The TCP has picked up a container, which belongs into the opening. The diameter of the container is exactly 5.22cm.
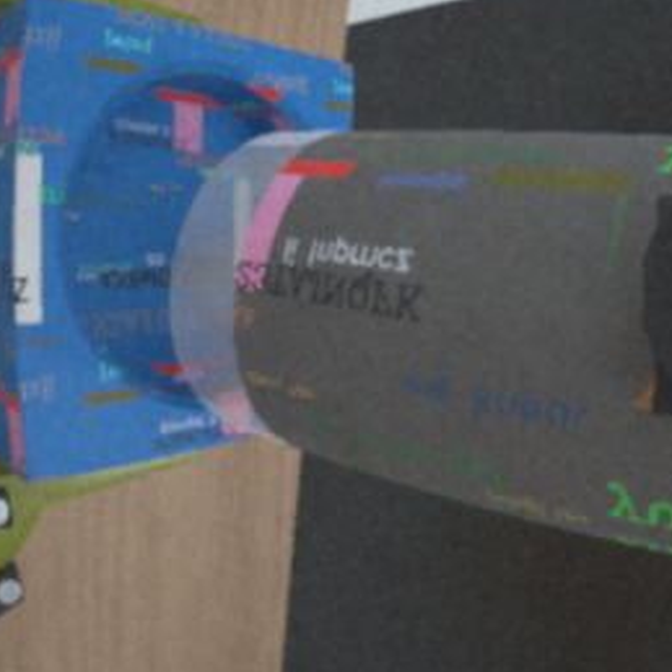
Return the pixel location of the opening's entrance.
(219, 235)

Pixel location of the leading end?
(278, 282)

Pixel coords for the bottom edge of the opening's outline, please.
(215, 398)

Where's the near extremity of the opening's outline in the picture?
(68, 224)

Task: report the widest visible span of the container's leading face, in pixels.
273

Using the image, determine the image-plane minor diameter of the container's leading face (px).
182

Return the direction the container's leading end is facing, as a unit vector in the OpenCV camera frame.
[-0.82, -0.08, 0.57]

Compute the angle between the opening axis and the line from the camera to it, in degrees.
36

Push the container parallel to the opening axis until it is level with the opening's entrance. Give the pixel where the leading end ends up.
(245, 279)

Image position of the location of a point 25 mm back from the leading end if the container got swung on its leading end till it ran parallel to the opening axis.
(388, 289)

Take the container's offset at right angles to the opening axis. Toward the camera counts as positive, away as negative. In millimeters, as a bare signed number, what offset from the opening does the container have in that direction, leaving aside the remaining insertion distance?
-6.3

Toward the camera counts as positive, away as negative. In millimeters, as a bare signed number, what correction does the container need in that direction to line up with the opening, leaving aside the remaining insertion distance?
6.3

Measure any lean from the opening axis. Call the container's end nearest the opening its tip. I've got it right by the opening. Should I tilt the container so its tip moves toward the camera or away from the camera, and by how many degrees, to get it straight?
Tip away from the camera, 7°

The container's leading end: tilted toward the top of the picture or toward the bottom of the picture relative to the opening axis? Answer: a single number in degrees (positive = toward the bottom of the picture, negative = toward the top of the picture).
-5

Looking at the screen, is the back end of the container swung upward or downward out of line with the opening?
downward

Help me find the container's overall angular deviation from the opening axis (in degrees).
9
